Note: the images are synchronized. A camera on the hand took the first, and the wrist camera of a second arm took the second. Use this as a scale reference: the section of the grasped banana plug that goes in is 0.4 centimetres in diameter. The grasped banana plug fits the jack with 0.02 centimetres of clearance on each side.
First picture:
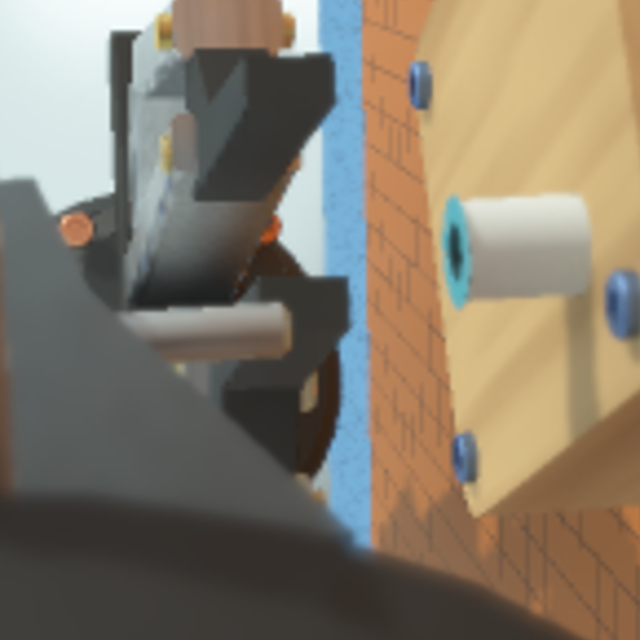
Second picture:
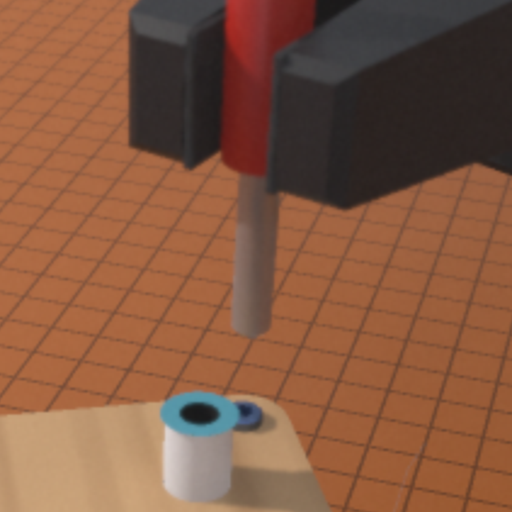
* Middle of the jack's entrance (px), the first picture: (456, 252)
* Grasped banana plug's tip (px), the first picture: (288, 329)
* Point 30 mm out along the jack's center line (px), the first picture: (44, 278)
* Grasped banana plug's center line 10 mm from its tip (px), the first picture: (154, 337)
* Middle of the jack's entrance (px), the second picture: (199, 413)
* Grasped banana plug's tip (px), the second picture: (250, 330)
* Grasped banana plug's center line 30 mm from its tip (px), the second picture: (269, 28)
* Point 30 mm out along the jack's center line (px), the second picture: (210, 144)
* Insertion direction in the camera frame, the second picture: [-0.04, 0.77, 0.63]
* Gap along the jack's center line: 12 mm
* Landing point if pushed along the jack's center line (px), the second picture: (244, 431)
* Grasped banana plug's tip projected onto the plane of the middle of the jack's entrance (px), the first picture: (451, 318)
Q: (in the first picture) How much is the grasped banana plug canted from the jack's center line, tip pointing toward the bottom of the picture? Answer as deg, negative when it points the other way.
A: 0.0
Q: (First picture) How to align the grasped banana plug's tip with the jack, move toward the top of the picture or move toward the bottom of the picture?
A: Up
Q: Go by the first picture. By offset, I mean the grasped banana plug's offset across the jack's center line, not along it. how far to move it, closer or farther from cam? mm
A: closer, 3 mm
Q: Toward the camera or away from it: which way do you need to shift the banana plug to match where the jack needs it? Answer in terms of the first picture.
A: Toward
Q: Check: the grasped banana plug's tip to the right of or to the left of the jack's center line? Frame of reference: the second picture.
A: Right
